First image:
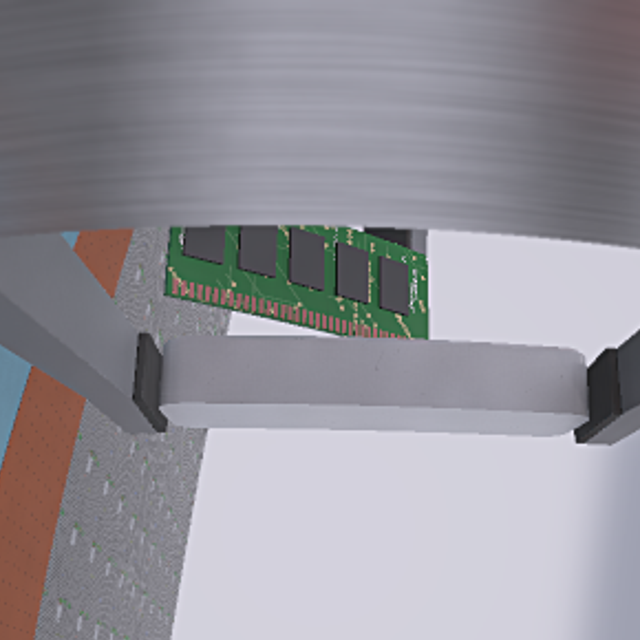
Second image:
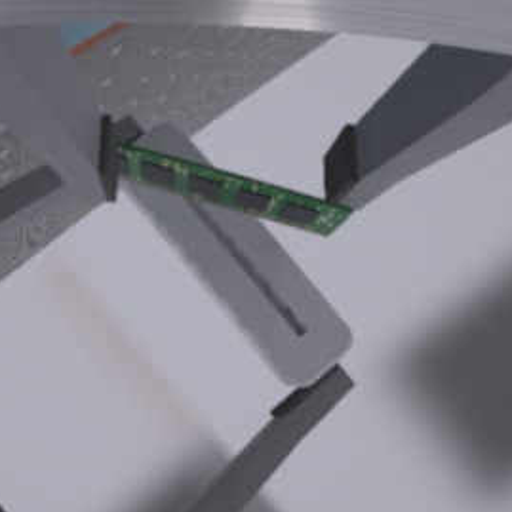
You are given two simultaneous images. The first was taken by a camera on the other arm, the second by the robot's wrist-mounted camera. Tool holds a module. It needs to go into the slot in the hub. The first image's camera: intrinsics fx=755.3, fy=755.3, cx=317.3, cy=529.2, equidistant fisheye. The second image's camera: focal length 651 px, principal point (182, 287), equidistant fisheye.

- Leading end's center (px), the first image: (310, 328)
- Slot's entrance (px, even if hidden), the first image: (357, 353)
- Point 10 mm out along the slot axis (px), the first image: (358, 314)
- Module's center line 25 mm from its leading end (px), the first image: (313, 236)
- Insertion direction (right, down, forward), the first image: [-0.02, 1.00, -0.07]
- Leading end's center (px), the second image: (210, 201)
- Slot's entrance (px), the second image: (225, 239)
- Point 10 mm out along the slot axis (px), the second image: (227, 232)
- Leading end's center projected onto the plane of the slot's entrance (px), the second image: (209, 207)
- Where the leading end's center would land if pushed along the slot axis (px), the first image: (310, 355)
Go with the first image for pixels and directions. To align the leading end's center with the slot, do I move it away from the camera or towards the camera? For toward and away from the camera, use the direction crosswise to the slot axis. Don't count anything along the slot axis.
Towards
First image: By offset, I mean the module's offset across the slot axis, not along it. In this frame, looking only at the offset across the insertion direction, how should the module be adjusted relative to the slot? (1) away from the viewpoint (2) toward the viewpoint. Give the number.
2
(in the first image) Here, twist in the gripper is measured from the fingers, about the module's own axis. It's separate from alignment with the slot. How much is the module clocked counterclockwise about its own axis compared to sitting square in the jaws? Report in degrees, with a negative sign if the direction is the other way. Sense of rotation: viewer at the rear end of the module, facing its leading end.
-15
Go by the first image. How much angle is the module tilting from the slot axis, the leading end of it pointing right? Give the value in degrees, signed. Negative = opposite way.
0
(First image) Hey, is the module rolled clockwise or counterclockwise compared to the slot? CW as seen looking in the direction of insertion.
Counterclockwise
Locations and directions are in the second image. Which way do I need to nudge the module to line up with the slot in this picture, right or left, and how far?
Right, 5 mm
